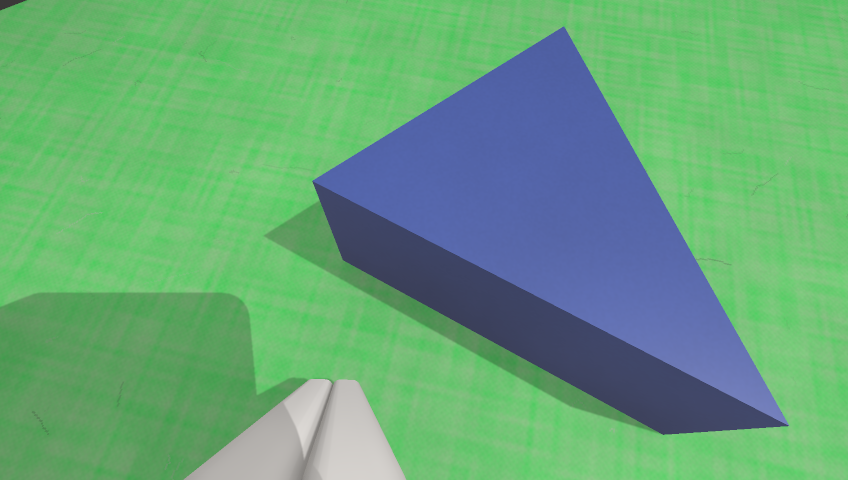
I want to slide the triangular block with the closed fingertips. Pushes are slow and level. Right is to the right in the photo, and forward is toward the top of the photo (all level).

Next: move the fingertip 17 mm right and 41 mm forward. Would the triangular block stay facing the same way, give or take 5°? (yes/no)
no

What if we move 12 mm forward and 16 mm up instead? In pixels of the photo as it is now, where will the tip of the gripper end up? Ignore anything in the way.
[325, 324]

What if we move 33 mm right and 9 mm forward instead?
[486, 356]
